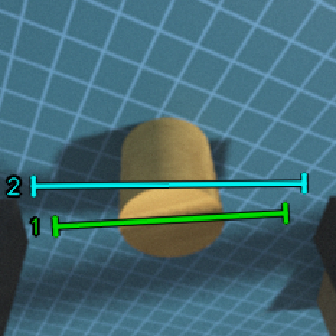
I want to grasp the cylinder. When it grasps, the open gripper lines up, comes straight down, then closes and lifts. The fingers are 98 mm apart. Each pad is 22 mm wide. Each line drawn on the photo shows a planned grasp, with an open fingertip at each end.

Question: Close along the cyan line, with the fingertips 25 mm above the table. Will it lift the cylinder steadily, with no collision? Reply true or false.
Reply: true
